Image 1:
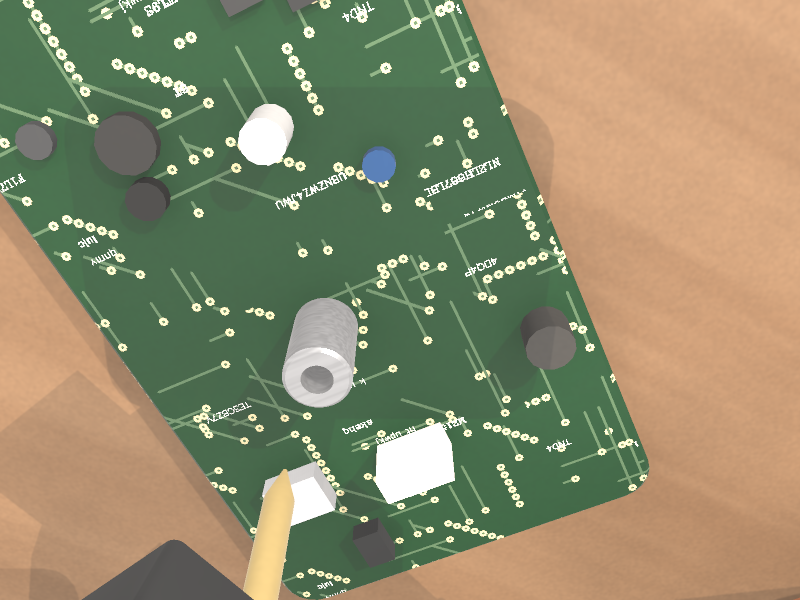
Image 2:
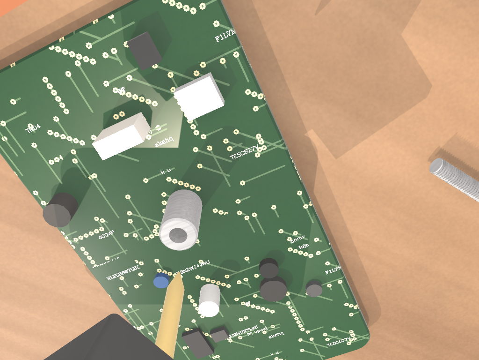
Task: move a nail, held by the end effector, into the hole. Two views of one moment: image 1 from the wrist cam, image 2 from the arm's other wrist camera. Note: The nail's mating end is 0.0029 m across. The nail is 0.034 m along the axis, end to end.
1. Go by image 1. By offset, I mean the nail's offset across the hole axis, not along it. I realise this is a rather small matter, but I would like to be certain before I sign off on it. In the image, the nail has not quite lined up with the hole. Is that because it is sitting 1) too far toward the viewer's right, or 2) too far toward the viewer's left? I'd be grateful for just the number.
2

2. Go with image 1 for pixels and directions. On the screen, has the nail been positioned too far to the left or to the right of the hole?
It has been positioned too far to the left.

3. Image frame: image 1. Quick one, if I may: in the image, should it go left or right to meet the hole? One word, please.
right

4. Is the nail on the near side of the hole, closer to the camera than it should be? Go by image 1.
No
